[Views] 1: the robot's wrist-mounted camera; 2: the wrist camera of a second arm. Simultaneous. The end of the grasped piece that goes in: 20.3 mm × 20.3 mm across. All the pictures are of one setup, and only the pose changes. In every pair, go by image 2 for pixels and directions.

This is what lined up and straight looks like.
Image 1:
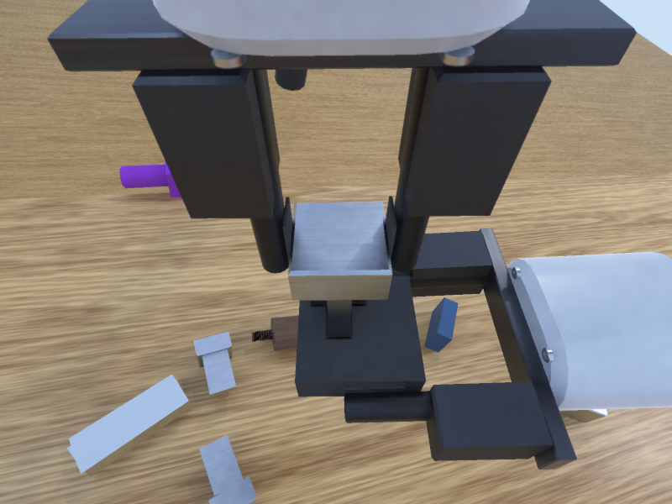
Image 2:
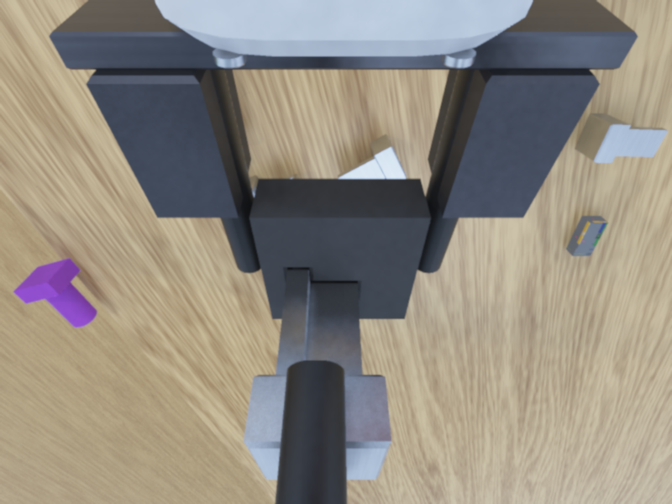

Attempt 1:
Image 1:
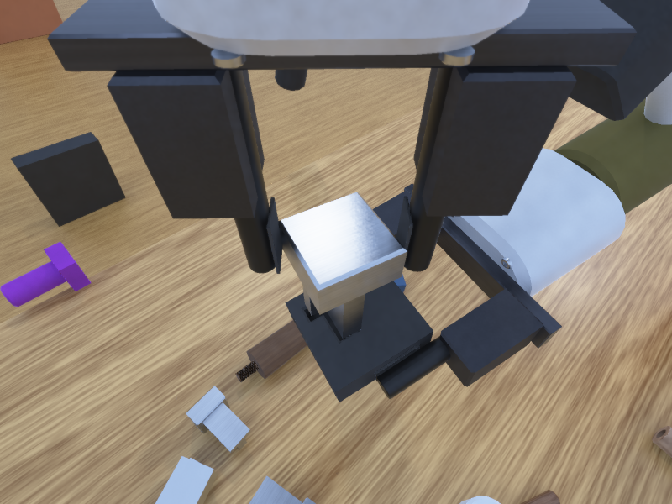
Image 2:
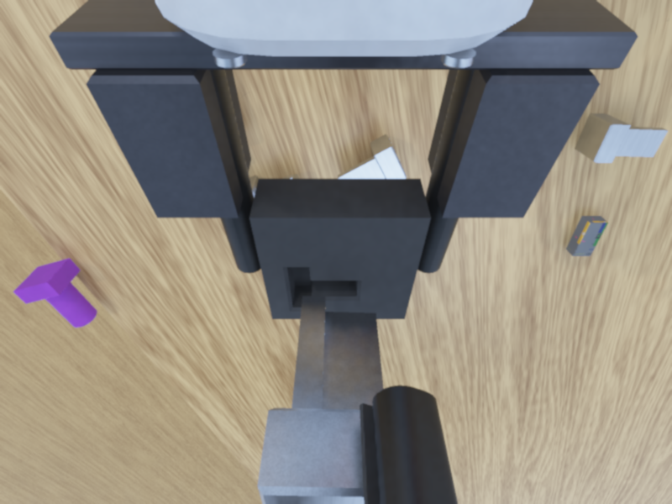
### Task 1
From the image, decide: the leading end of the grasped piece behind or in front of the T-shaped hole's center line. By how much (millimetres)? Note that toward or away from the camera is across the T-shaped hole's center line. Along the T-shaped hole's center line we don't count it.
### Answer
in front, 0.2 mm
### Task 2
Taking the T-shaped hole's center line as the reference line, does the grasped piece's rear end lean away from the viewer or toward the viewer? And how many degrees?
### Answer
toward, 7 degrees
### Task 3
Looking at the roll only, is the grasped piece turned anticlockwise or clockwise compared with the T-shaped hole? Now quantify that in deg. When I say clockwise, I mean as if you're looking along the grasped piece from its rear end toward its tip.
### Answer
clockwise, 2 degrees
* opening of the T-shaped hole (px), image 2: (323, 291)
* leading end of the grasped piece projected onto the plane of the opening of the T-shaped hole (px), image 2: (338, 290)
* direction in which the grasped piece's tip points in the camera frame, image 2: [0.01, -0.65, 0.76]
